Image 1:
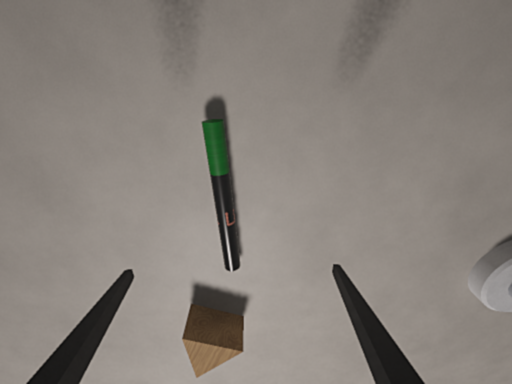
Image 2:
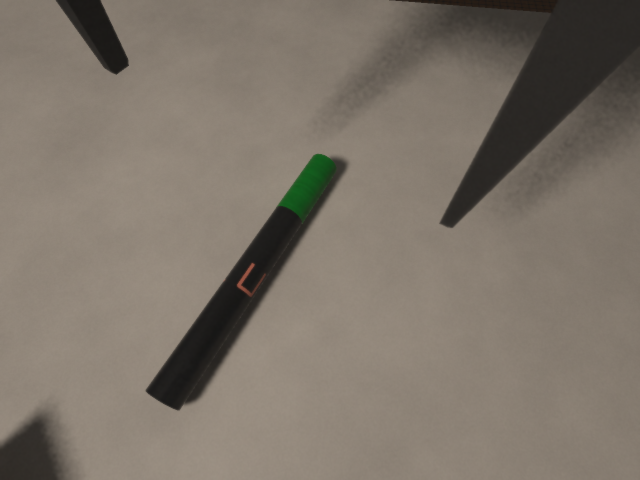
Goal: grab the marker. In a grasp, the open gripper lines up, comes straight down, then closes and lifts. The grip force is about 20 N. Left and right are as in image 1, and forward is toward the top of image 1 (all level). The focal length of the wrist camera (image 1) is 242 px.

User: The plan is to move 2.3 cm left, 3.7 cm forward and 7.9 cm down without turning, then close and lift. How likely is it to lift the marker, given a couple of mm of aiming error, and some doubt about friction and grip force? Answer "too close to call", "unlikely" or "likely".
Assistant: unlikely

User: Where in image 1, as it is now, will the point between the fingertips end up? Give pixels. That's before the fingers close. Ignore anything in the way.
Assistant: (207, 157)
